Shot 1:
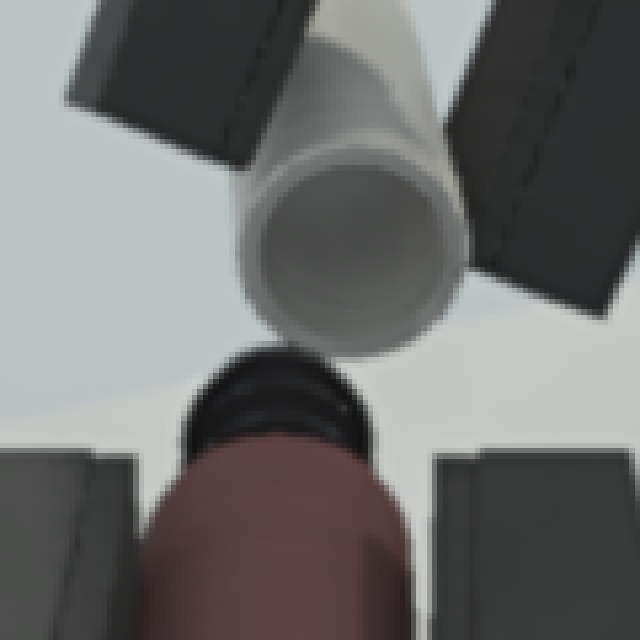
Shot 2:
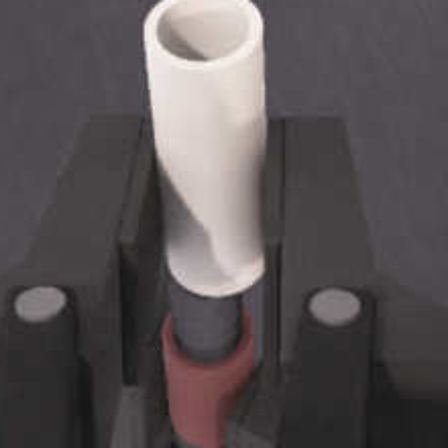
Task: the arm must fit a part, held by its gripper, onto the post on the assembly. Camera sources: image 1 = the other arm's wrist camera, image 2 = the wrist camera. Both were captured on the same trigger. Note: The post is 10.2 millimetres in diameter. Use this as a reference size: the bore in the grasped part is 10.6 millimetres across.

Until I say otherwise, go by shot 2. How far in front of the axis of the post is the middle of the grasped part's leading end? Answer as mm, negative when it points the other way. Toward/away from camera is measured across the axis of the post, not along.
4.9

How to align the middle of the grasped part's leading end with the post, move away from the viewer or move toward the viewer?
Away

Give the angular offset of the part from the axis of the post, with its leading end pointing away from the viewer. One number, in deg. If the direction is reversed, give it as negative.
-4

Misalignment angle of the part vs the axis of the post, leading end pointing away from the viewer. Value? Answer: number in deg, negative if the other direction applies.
-4
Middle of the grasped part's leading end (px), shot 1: (353, 253)
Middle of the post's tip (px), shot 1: (278, 410)
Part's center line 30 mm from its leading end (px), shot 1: (323, 74)
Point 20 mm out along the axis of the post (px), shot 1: (279, 247)
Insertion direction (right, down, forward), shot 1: [0.05, 0.26, -0.96]
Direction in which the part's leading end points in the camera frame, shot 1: [0.10, 0.21, -0.97]
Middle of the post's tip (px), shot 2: (204, 273)
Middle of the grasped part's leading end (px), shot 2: (218, 253)
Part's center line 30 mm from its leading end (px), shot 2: (207, 90)
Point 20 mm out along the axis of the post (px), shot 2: (199, 186)
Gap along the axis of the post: 12.2 mm
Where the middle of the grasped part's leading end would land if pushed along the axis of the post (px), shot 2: (220, 305)
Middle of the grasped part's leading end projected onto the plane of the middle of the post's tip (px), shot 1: (357, 353)
